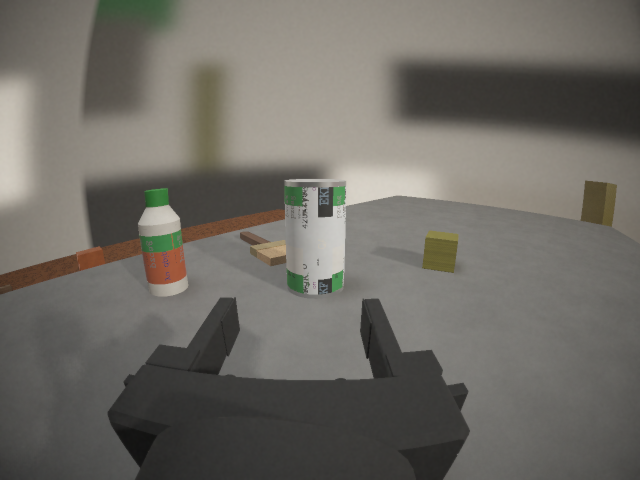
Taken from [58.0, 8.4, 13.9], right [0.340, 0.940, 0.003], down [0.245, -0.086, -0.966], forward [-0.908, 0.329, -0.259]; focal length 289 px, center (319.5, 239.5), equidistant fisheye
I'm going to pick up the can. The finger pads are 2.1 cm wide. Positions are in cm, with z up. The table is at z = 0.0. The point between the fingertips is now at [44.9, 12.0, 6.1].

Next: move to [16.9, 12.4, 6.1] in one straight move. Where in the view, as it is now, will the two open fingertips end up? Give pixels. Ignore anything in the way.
[226, 220] and [271, 220]

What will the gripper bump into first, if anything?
The can

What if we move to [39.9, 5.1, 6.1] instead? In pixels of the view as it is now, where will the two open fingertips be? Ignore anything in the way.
[138, 289] and [225, 294]

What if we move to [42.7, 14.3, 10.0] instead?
[268, 232] and [382, 232]

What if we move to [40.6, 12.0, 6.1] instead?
[232, 284] and [331, 285]

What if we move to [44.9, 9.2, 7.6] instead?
[183, 295] and [311, 299]
